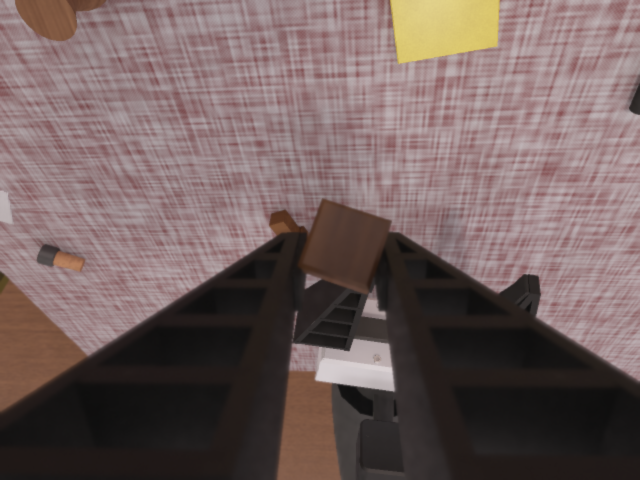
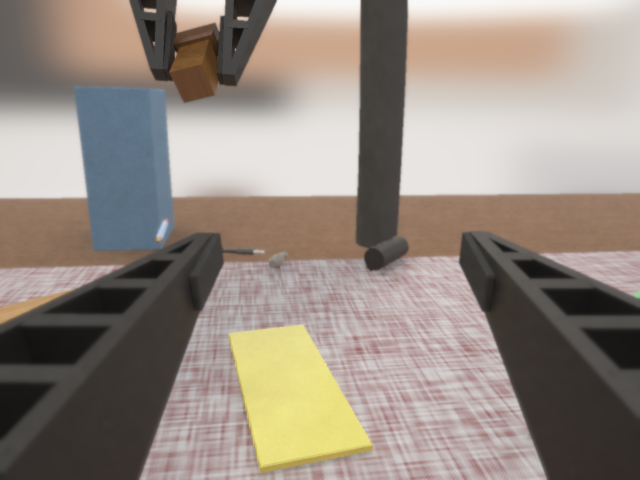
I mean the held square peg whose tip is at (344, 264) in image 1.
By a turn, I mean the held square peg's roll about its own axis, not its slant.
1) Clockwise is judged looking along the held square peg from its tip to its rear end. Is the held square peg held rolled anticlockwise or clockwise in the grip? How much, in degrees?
Anticlockwise, 19°

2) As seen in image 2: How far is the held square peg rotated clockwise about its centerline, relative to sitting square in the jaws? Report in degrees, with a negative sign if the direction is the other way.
-19

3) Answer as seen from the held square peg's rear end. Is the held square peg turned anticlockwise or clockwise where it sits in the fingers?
Clockwise
